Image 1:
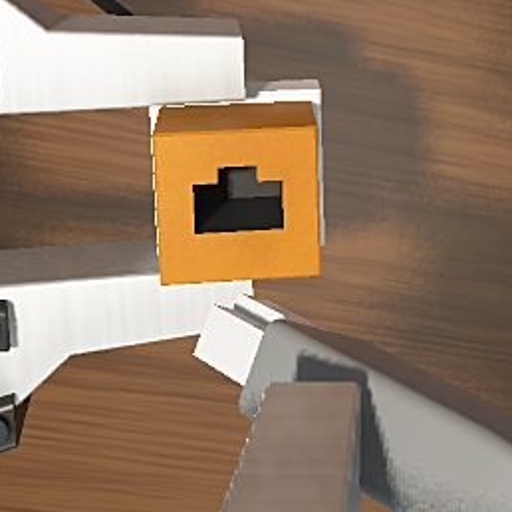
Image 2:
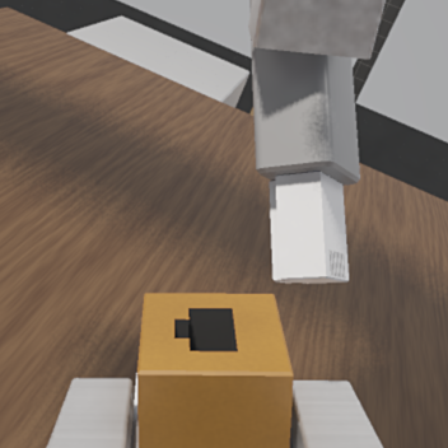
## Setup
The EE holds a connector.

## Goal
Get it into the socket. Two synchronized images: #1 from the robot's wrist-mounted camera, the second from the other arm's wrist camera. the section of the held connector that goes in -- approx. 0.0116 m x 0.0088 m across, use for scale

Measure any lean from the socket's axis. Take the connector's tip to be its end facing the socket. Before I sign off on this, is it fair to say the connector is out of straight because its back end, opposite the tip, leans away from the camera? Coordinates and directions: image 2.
Yes
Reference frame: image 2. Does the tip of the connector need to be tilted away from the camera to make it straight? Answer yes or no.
yes
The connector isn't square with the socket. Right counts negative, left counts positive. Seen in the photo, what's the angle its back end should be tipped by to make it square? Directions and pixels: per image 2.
-5°
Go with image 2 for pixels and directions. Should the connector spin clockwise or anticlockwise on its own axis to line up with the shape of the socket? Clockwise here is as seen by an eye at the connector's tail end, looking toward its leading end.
Anticlockwise
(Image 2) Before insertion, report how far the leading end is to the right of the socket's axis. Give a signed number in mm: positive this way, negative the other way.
14.7
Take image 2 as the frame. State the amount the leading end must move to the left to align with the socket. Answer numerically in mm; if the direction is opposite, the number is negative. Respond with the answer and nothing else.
14.7
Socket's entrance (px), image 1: (238,207)
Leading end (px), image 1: (237,337)
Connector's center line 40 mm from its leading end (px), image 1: (443,453)
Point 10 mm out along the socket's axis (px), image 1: (238,231)
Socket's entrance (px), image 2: (212,328)
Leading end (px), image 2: (315,281)
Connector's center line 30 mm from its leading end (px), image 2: (304,83)
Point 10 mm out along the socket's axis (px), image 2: (213,268)
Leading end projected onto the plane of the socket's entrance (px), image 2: (312,332)
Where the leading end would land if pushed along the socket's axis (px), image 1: (238,310)
